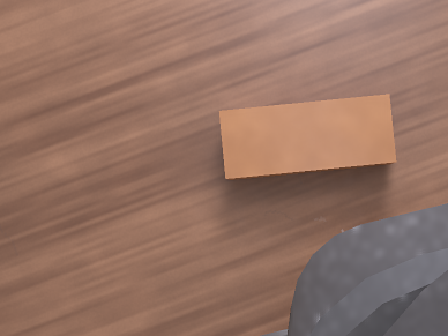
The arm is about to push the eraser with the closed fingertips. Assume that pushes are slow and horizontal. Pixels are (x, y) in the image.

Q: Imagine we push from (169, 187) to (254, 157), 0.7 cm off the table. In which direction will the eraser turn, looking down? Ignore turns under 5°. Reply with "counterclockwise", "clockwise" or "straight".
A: straight
